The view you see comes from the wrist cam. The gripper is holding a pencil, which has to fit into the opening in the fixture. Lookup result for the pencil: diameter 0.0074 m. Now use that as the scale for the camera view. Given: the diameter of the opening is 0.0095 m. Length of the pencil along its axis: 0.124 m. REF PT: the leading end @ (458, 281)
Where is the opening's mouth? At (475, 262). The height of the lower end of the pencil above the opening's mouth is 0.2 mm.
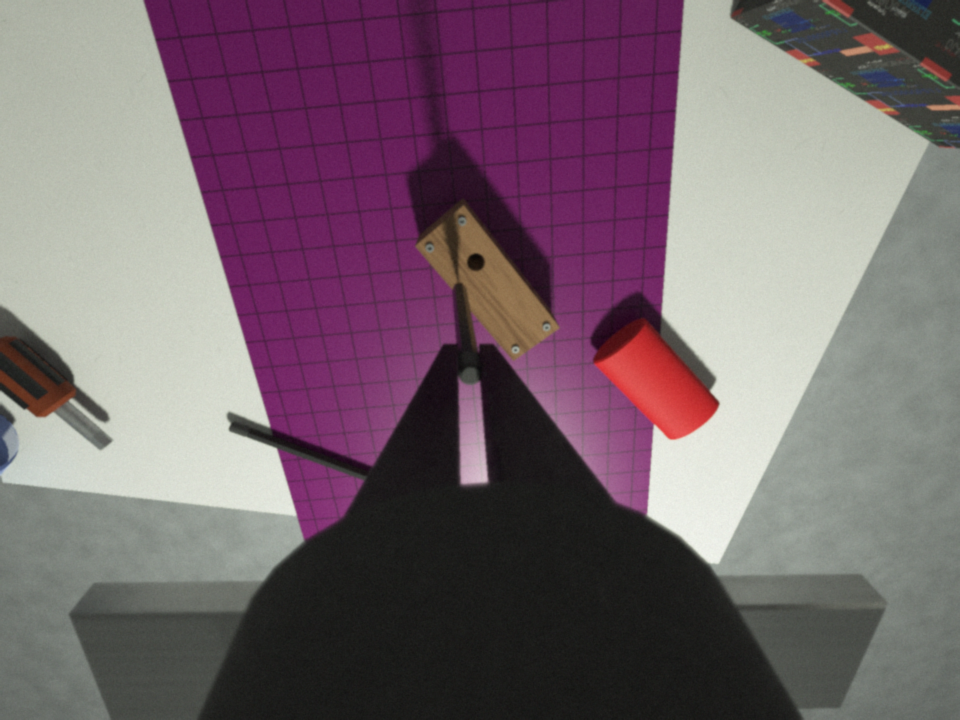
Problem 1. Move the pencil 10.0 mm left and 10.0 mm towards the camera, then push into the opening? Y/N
No. That move goes the wrong way. Swing the pencil's back end 3° away from the camera, pivoting on its leading end. Shift the pencil 10.0 mm right and 10.0 mm towards the camera. Then slide it straight in.
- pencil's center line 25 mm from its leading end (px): (459, 293)
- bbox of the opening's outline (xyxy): [466, 253, 484, 270]
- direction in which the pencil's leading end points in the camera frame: [-0.06, -0.37, 0.93]
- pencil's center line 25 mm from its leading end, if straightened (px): (458, 296)
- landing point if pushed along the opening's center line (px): (458, 281)
